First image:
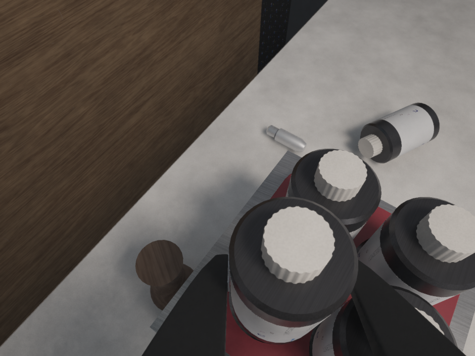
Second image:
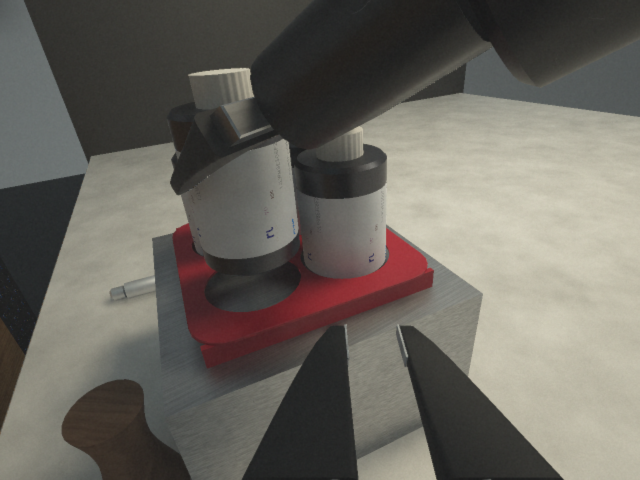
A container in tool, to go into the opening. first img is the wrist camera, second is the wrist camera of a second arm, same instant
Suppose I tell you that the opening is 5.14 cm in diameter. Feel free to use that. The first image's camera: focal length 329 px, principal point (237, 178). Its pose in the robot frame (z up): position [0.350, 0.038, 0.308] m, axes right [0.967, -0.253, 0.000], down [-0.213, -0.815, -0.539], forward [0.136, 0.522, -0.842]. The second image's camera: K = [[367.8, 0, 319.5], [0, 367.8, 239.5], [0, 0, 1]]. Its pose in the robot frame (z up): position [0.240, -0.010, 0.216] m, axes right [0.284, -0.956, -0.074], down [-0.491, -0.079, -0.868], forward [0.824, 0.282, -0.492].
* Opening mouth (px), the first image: (271, 296)
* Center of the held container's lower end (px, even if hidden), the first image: (274, 296)
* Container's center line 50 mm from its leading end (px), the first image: (286, 268)
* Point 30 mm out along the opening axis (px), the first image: (276, 282)
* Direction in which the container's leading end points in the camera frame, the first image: [0.00, 0.54, 0.84]
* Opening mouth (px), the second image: (253, 280)
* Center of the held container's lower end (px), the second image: (253, 251)
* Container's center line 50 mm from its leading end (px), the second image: (235, 153)
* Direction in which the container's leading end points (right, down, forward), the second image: [0.07, 0.87, 0.49]
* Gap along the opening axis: 19.2 mm
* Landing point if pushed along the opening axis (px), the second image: (259, 282)
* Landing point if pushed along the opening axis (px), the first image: (271, 304)
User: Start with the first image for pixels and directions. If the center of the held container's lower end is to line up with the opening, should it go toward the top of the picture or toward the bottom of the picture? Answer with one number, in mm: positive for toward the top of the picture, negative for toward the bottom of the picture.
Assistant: 4.5
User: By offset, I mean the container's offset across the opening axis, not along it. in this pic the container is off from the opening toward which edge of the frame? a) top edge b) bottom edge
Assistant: b
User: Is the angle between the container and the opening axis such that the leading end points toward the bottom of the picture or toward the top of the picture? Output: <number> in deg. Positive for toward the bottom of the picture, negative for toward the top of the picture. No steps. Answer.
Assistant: 0
